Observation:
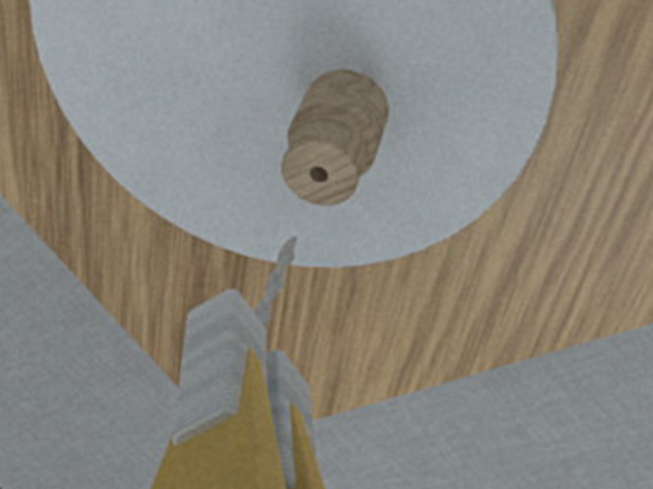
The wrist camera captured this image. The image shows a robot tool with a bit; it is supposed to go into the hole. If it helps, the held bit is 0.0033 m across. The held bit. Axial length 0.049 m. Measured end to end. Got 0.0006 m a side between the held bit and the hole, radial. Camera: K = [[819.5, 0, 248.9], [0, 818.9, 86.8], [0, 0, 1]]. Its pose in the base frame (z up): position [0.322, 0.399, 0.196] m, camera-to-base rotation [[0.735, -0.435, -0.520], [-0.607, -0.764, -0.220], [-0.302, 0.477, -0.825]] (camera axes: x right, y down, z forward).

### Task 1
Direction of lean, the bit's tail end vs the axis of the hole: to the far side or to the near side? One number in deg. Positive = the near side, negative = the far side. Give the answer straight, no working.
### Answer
0
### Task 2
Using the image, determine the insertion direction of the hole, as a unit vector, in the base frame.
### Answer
[0.00, 0.00, -1.00]
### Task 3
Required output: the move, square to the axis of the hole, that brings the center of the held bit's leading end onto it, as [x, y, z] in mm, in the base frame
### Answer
[-0.6, -0.1, 0.0]
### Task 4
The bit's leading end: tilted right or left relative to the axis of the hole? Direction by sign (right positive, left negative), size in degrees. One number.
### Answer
0
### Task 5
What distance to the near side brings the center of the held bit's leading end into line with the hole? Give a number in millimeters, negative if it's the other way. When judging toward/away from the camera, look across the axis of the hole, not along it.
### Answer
-0.5
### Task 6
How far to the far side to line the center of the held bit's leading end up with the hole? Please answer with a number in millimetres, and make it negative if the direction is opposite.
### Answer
+0.5
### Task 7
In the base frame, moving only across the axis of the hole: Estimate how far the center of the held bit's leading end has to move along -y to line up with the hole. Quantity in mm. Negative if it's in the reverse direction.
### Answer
+0.1
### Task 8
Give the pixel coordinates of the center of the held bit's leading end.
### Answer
(292, 241)
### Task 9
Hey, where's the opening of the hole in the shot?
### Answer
(318, 174)
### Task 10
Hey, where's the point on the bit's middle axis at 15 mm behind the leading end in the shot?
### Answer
(272, 291)
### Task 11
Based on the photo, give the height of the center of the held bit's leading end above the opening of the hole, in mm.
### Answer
24.7 mm
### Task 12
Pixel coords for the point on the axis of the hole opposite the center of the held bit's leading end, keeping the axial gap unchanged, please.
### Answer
(290, 242)
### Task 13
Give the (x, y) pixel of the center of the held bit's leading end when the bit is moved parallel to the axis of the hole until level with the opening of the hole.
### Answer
(320, 173)
